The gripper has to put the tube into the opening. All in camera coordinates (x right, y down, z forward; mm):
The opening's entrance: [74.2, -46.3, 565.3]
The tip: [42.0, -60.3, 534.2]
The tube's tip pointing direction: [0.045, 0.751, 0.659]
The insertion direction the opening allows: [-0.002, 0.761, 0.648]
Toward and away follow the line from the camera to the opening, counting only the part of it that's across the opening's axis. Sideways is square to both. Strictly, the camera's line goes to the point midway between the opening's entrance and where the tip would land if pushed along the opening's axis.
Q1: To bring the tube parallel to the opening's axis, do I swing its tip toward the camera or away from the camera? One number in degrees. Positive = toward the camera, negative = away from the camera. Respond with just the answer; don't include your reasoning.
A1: 1
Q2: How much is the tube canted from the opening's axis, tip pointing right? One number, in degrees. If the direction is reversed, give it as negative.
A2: 3
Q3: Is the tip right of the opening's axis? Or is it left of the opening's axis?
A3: Left
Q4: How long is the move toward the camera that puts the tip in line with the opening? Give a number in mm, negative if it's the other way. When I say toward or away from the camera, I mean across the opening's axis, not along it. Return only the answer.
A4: -19
